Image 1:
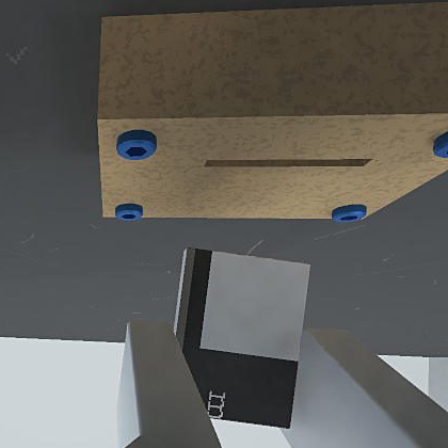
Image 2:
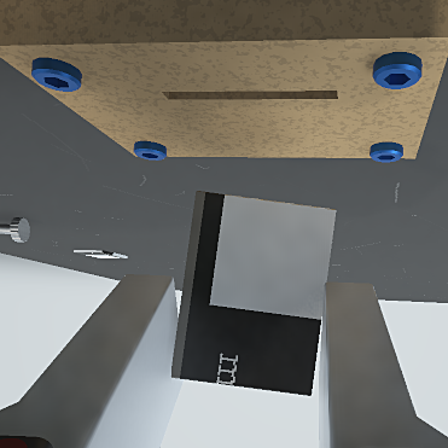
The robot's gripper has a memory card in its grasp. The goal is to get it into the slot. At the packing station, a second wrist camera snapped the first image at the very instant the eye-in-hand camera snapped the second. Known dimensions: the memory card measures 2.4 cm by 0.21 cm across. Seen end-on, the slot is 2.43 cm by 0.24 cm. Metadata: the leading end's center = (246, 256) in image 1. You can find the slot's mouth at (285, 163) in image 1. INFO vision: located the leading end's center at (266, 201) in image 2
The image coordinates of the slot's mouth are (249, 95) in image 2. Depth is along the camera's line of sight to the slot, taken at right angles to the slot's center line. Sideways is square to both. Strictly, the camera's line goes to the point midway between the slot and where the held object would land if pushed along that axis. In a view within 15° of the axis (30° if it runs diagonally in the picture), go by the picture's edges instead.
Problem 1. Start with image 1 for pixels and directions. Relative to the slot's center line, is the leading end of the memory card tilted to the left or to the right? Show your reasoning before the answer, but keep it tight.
Leading end at (246, 256)
30 mm back along its center line: (227, 409)
If it were straight, that would be at (241, 411)
The difference has a component of 13.8 px to the left
At about 5.57 px/mm, that's 13.8 / 5.57 = 2.5 mm
Its back end leans asin(2.5 / 30) = 5° that way, so its leading end points to the right
Answer: Right
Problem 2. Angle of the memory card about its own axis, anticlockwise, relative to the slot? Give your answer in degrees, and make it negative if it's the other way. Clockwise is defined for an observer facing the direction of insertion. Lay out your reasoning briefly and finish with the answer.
Across its leading end, its midline runs from (185, 248) to (307, 264)
Matched to the slot, that would run from (183, 250) to (311, 263)
So it's rolled about 7° clockwise
Answer: -7
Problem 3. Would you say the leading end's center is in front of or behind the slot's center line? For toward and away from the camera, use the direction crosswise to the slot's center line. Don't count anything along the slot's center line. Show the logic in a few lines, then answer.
Image 1: leading end at (246, 256), slot at (285, 163)
Image 2: leading end at (266, 201), slot at (249, 95)
Let g be the gap along the axis, d the offset away from image 1's camera, and s the offset to the right in image 1
s ≈ -5.6 mm
In image 1 it looks 15.9 mm out along the axis: 0.92 g + 0.4 d + 0.01 s = 15.9
In image 2 it looks 3.8 mm across the axis (right is positive): 0.53 d + 0.85 s = 3.8
Solving: g = 10.3 mm, d = 16.2 mm
Answer: Behind
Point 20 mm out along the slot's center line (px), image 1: (280, 290)
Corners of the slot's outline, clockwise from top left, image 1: (206, 160), (372, 158), (363, 166), (203, 167)
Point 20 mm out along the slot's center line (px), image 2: (242, 239)
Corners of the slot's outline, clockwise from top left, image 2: (161, 91), (337, 90), (338, 98), (168, 99)
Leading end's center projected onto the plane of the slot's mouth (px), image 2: (269, 140)
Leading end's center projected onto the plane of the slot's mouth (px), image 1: (248, 202)
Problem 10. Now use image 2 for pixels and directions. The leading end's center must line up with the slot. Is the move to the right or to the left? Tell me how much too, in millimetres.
3.4 mm left
